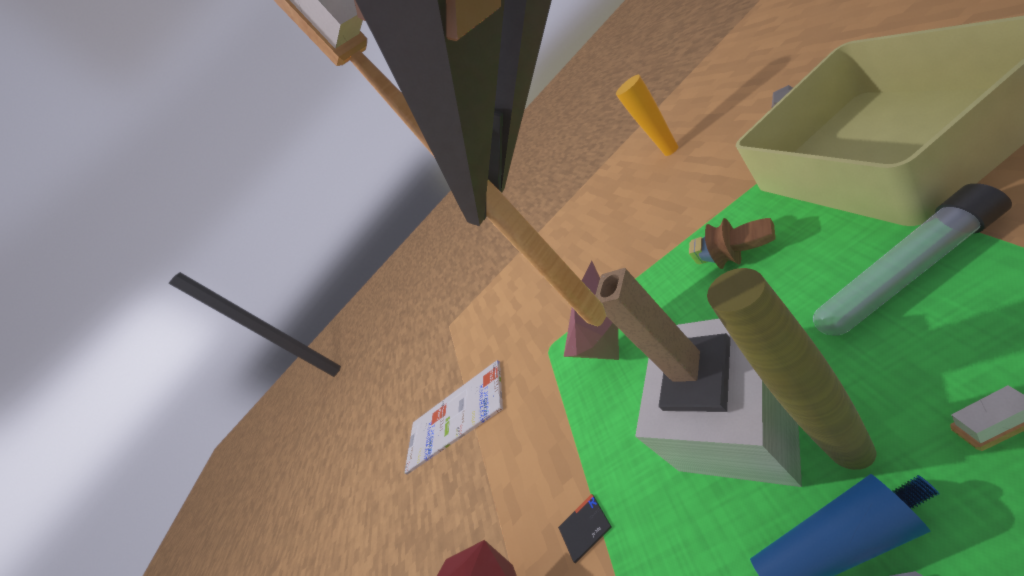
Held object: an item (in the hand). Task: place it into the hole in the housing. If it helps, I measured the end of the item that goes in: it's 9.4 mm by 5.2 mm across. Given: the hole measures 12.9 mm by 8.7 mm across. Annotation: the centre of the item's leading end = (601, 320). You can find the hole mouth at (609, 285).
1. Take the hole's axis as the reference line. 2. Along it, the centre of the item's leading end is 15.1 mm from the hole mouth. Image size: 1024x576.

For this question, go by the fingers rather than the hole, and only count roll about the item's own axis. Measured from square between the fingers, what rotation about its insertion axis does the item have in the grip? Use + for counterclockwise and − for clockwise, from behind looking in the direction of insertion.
-12°
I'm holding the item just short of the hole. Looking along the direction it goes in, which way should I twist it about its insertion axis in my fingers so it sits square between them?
Counterclockwise
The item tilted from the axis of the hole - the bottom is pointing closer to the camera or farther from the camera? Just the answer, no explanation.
Closer
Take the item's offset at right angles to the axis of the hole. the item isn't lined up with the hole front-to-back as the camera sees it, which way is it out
forward, toward the camera
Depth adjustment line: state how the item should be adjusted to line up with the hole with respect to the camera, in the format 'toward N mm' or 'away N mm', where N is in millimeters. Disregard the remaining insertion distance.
away 32.6 mm
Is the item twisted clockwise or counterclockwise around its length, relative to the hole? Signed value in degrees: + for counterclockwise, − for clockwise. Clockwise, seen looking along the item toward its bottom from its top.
-10
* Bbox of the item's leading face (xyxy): [596, 314, 606, 326]
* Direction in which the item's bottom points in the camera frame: [0.67, 0.68, 0.30]
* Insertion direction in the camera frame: [0.67, 0.59, 0.44]
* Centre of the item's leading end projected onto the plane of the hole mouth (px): (624, 342)
